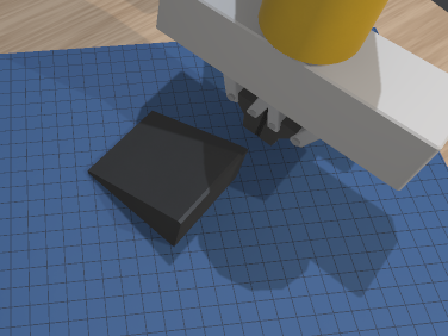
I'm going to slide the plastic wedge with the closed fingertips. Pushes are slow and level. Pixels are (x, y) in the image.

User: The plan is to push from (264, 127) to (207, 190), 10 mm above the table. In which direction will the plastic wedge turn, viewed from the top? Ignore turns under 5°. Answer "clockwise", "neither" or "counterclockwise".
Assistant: clockwise
